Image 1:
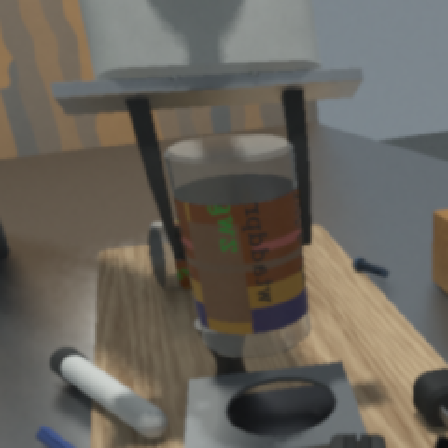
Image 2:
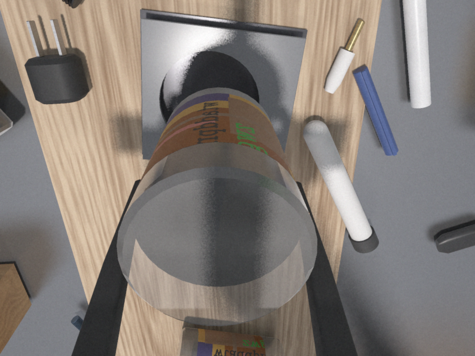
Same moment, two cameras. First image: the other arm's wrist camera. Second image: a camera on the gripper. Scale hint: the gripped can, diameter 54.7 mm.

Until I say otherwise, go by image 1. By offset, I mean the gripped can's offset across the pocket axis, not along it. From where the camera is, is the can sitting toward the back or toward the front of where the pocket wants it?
back

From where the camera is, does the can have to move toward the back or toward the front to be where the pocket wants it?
front

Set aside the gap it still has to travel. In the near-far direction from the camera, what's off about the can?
It's too far from the camera.

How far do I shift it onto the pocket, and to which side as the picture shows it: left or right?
7.1 mm to the right

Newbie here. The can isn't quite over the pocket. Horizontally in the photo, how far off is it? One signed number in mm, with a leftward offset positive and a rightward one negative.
+7.1 mm

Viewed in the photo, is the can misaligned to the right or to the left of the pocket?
Left
